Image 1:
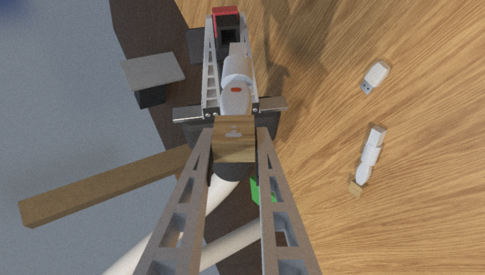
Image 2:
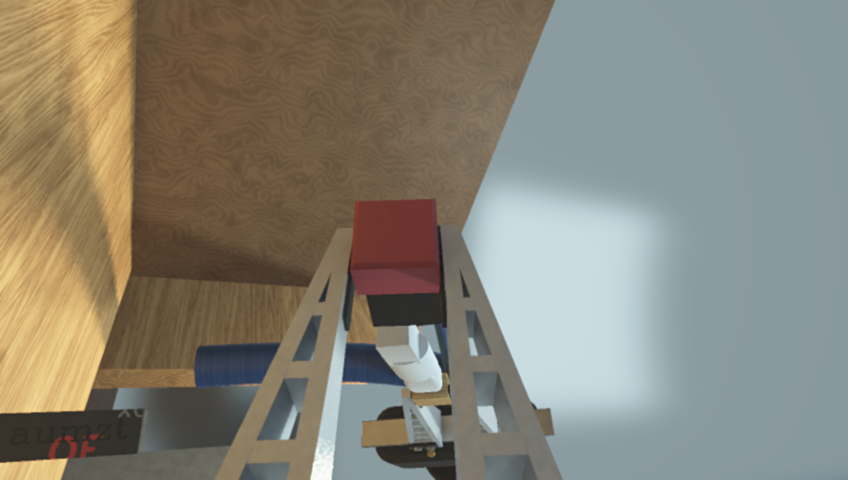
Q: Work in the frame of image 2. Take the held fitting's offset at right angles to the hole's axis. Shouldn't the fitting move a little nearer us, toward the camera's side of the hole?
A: Yes
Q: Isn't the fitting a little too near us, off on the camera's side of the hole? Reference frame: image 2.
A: No
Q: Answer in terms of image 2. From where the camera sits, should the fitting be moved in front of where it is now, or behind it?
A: in front
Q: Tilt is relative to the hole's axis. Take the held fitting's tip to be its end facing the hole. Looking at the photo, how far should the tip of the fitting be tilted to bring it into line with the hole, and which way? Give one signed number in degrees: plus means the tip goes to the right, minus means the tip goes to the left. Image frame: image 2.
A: 9°
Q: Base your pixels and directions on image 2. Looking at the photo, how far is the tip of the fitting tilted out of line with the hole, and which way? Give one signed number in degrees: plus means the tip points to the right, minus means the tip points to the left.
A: -9°
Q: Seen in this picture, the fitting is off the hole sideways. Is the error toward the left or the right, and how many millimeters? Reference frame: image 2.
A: Toward the left, 4.0 mm
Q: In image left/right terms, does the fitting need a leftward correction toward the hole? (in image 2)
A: No
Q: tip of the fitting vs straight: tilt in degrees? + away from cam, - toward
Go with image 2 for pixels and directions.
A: -4°
